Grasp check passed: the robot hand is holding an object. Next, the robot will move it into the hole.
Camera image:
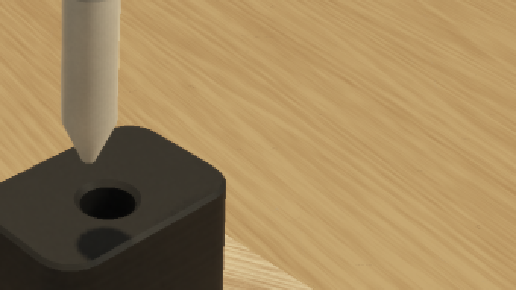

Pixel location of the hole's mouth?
(107, 198)

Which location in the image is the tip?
(88, 159)

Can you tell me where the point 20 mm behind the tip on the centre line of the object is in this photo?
(89, 96)

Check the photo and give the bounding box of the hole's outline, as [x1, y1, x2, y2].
[79, 182, 135, 215]

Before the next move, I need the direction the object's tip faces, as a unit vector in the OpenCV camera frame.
[0.01, 0.89, 0.46]

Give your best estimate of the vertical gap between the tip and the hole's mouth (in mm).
23.8

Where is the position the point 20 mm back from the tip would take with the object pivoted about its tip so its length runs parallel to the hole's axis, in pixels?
(87, 93)

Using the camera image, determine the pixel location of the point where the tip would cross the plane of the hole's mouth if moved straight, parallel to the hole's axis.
(89, 233)

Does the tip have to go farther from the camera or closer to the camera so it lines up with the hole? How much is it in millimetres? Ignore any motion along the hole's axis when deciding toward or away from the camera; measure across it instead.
15.9 mm farther

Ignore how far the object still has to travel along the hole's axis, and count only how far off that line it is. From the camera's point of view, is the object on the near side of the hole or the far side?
The near side.

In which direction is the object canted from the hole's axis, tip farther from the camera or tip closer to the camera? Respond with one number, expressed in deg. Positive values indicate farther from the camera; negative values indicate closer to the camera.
4.1

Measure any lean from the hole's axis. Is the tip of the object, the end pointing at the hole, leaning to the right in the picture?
No
